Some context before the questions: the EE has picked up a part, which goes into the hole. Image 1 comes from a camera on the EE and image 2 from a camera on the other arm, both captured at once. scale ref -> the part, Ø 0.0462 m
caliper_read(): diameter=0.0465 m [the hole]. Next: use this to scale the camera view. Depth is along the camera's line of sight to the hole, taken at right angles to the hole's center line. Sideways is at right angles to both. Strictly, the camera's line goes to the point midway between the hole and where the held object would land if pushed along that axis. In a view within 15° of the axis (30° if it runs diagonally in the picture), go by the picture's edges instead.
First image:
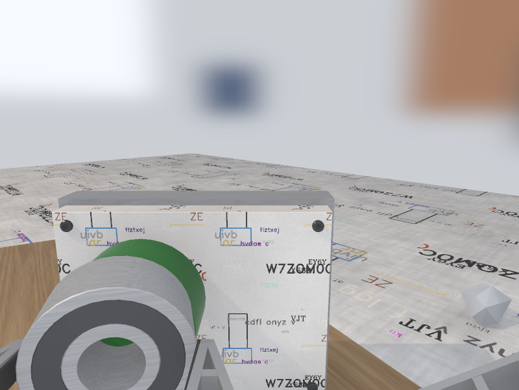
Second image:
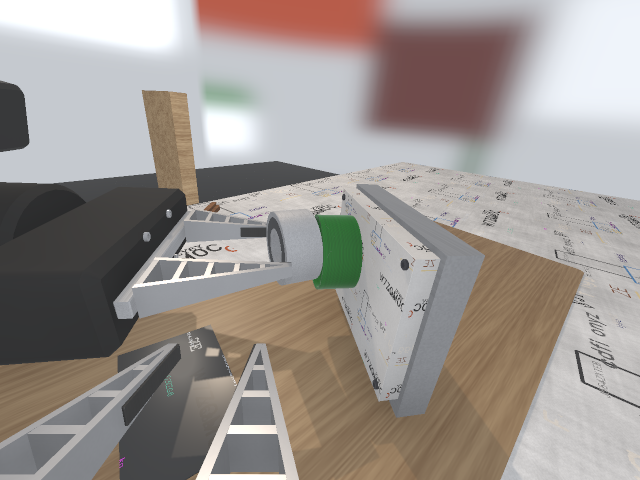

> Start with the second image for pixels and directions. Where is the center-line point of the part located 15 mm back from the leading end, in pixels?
(286, 247)
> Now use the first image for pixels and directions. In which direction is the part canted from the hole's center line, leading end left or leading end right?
left
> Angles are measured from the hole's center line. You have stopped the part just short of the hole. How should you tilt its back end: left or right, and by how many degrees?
Left, 12°
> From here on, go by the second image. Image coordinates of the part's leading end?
(308, 244)
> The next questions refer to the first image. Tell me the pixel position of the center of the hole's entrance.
(123, 330)
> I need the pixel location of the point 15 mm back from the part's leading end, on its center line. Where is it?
(115, 350)
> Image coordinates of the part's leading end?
(120, 322)
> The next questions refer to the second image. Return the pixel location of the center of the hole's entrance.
(315, 251)
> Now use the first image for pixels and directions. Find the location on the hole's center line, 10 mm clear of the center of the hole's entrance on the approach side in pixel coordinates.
(112, 348)
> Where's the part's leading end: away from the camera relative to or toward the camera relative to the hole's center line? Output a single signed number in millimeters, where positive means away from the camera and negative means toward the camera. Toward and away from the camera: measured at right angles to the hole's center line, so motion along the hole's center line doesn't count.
-6.3
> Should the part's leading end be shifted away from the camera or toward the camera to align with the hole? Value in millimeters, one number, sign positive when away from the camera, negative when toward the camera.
6.3
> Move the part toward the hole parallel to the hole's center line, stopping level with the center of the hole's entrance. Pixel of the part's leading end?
(126, 313)
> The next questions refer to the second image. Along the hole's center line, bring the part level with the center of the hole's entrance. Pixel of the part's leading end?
(316, 244)
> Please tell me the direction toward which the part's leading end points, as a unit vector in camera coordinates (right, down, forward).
[0.91, -0.12, 0.40]
